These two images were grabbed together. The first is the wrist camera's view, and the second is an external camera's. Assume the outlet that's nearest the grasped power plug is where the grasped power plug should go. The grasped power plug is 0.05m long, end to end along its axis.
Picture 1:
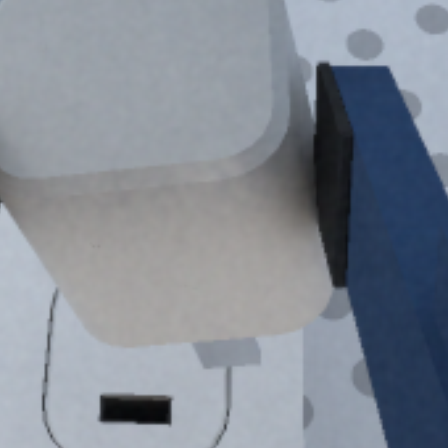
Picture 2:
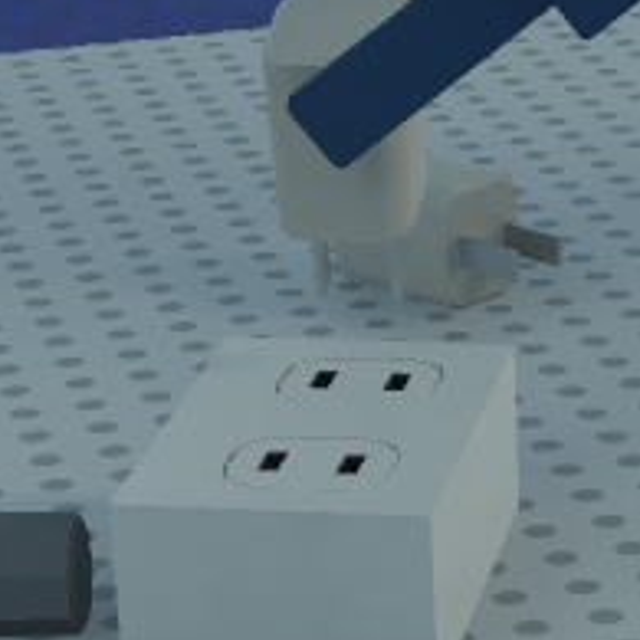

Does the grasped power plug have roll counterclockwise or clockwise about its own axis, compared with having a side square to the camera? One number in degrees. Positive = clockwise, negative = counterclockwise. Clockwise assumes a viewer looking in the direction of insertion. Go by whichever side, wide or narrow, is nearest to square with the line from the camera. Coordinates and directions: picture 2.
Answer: 11.5

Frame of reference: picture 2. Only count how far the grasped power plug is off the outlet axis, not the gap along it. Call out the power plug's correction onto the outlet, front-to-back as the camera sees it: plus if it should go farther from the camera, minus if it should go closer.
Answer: -10.5 mm

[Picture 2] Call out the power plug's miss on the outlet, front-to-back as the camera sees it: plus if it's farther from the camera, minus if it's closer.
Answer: +10.5 mm

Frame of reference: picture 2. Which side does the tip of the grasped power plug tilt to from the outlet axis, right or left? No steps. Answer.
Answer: Right

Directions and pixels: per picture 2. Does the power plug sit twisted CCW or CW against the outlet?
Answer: It sits twisted 2.3° CCW.

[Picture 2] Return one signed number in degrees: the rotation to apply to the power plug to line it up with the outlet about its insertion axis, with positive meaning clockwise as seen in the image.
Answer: 2.3

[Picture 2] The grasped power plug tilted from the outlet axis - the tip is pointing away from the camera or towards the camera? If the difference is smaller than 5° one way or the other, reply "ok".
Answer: Away

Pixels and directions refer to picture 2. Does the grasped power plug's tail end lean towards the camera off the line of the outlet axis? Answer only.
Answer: Yes

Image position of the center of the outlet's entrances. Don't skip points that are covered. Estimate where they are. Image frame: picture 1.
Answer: (138, 357)

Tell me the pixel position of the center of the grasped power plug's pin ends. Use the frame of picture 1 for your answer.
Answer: (231, 307)

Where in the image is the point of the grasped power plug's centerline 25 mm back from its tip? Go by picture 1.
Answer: (187, 204)

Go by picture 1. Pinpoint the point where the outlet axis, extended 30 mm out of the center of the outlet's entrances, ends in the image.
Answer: (134, 241)

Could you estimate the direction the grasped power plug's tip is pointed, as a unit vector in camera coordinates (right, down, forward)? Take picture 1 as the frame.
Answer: [0.21, 0.51, 0.83]

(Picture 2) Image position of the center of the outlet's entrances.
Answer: (360, 380)

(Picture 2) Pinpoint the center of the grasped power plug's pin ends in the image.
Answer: (362, 290)

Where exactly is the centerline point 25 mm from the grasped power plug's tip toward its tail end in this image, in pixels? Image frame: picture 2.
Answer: (350, 160)

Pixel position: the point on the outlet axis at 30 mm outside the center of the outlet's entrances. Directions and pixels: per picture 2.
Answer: (351, 209)

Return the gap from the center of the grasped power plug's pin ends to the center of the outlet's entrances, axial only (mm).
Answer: 12.3

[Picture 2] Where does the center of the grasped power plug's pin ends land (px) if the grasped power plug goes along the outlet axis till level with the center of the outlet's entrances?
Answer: (365, 358)

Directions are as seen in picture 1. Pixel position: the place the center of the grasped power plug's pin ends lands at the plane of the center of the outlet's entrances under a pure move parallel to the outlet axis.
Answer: (227, 350)

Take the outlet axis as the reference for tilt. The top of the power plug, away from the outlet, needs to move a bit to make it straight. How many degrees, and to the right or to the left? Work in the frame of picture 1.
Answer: 12.2° to the right

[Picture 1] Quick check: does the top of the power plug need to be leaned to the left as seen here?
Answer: No.
